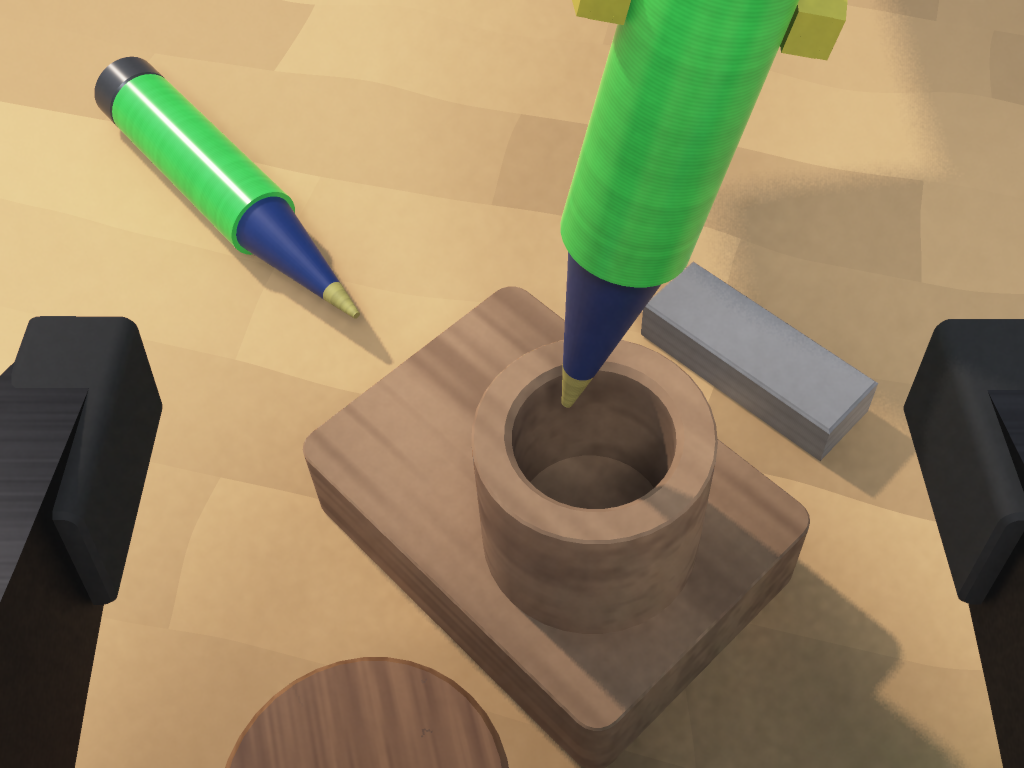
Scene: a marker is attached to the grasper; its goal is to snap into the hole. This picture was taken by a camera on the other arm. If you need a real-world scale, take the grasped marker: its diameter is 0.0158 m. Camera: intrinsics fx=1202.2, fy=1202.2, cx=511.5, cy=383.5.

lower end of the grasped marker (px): (567,402)
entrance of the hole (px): (593,433)
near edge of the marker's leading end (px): (567,407)
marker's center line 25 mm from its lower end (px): (609,283)
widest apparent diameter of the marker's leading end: 11 px
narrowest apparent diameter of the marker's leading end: 9 px
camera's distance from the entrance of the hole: 17.3 cm
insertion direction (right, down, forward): [0.03, 0.57, 0.82]
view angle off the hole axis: 33 degrees
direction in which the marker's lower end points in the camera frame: [-0.17, 0.60, 0.78]
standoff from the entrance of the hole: 7.2 mm
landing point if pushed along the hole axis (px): (566,430)
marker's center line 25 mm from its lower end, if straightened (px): (567,287)
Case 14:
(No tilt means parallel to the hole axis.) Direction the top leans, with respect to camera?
Away from the camera.
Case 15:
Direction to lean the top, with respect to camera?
Toward the camera.
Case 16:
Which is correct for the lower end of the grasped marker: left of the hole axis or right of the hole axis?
left
